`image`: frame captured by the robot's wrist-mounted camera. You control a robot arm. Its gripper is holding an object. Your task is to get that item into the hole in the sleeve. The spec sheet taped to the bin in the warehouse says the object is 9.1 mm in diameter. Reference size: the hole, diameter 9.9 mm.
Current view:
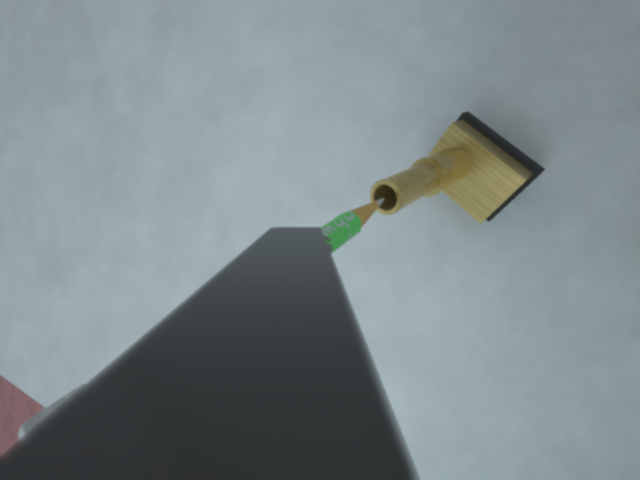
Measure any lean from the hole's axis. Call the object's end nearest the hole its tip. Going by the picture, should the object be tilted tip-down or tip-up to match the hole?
tip-down

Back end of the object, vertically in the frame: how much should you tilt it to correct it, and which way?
5.8°, up

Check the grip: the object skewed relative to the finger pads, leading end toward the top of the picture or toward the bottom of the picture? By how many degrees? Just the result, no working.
Up, 9.3°

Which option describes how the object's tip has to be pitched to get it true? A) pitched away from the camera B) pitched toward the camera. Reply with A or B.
A

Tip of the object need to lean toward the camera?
No
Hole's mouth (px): (384, 197)
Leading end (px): (383, 199)
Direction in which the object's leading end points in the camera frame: [0.63, -0.45, 0.63]
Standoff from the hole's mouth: 1.1 mm
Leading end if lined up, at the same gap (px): (383, 198)
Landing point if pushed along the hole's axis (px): (384, 198)
